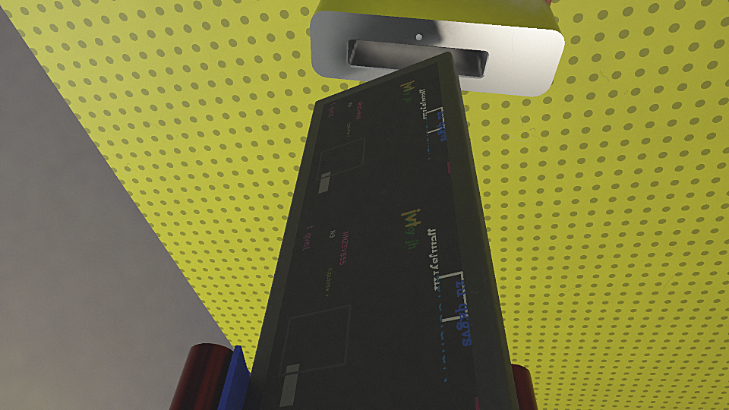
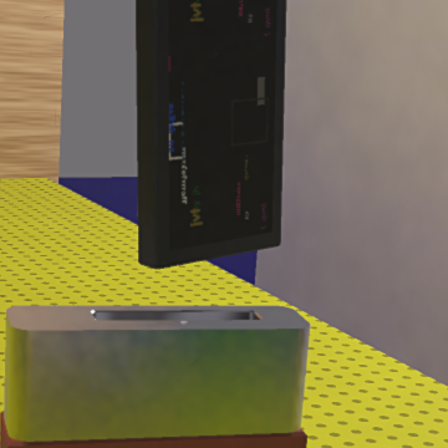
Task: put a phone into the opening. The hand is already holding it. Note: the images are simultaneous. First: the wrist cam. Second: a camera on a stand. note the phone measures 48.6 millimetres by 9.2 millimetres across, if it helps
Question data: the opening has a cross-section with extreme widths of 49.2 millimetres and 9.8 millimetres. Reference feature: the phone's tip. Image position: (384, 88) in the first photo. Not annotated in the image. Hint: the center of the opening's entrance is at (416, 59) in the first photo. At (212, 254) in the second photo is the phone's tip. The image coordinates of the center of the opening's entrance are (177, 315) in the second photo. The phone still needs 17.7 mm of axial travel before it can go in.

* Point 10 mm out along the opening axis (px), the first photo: (415, 72)
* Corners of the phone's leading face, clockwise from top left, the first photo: (316, 102), (449, 51), (456, 73), (326, 120)
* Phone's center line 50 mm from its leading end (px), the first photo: (379, 186)
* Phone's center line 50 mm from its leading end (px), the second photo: (213, 82)
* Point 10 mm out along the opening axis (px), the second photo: (179, 282)
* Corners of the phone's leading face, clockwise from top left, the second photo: (139, 264), (262, 241), (279, 246), (156, 269)
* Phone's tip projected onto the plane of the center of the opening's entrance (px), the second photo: (208, 312)
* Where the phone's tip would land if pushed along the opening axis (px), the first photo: (388, 63)
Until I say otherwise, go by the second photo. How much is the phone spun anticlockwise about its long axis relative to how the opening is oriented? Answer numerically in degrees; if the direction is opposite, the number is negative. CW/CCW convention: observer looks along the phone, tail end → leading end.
26
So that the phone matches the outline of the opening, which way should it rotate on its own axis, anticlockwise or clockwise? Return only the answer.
Clockwise
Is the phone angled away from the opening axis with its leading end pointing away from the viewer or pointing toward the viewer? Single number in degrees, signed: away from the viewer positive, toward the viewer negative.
1
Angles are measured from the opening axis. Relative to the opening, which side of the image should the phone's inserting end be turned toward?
Left
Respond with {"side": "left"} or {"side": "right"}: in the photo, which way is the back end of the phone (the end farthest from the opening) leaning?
{"side": "left"}
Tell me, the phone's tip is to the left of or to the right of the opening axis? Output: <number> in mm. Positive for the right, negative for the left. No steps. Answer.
9
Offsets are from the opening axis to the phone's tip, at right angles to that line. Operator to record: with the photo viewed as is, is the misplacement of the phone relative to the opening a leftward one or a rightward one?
Rightward
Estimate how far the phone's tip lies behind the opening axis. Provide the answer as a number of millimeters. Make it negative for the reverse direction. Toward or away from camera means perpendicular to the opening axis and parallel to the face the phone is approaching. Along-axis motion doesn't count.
5
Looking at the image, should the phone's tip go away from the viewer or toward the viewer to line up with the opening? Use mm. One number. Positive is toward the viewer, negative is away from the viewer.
5
